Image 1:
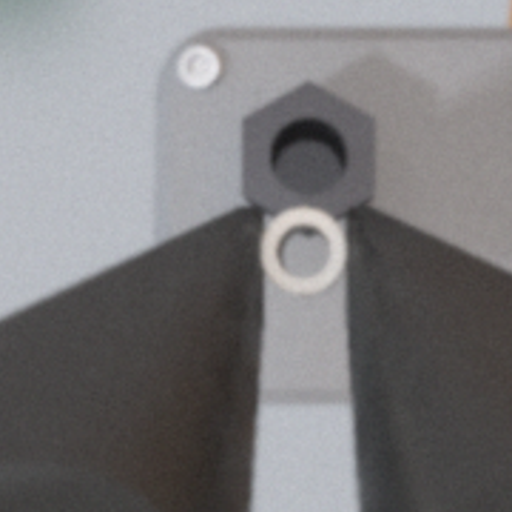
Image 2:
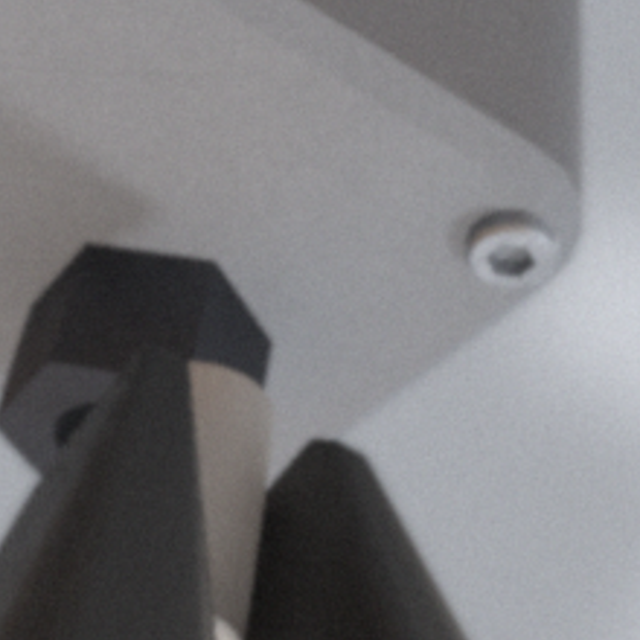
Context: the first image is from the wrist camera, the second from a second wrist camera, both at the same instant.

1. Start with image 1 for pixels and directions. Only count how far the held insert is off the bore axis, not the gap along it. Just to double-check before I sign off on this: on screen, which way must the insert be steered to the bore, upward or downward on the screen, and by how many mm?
Upward, 11.2 mm

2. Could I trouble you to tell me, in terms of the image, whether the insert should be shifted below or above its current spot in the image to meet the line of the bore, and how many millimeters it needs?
Above, 11.2 mm

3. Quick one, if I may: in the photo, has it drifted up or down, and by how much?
Down, 11.2 mm
